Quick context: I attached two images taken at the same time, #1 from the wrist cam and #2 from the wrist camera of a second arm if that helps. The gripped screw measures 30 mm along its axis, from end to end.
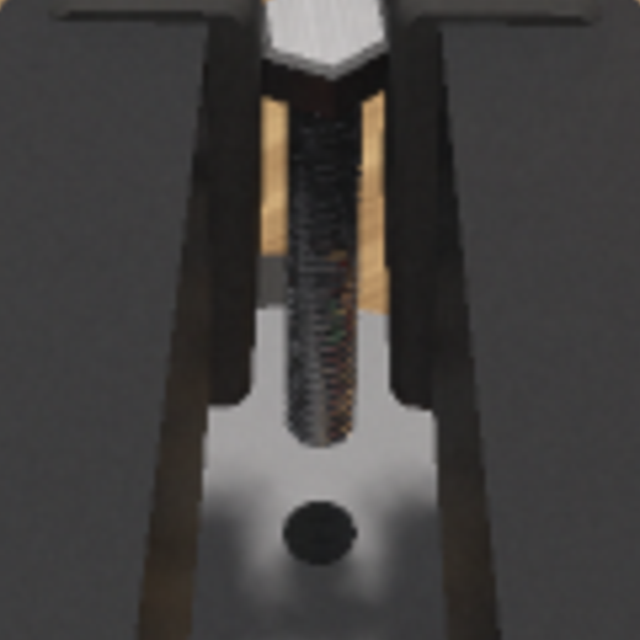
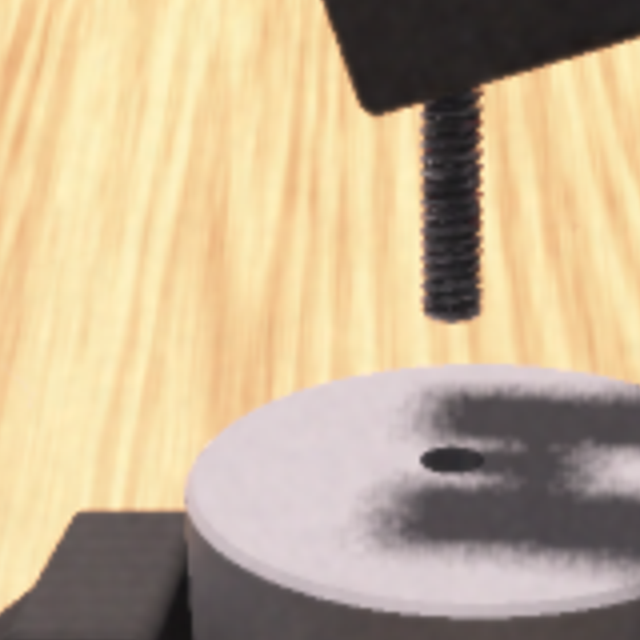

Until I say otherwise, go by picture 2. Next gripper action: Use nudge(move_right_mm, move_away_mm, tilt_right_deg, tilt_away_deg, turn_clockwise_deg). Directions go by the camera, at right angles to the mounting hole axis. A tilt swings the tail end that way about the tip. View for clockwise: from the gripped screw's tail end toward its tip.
nudge(0.0, 0.0, 0, 0, 0)
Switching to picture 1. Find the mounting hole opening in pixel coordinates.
(319, 532)
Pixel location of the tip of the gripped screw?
(320, 420)
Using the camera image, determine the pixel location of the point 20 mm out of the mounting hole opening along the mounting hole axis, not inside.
(321, 301)
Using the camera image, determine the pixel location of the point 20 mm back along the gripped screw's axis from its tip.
(323, 169)
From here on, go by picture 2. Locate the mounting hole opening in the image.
(452, 460)
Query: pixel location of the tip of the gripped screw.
(451, 313)
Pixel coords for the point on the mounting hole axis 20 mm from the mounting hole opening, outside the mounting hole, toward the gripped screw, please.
(451, 161)
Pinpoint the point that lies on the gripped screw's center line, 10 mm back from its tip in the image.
(451, 159)
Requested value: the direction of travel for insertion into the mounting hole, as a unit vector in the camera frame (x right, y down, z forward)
[-0.01, 0.94, 0.34]
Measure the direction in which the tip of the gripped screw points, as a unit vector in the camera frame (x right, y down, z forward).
[-0.01, 0.94, 0.34]
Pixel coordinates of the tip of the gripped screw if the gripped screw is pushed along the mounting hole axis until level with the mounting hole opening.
(452, 460)
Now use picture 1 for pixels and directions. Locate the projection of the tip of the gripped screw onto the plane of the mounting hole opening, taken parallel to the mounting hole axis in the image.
(319, 532)
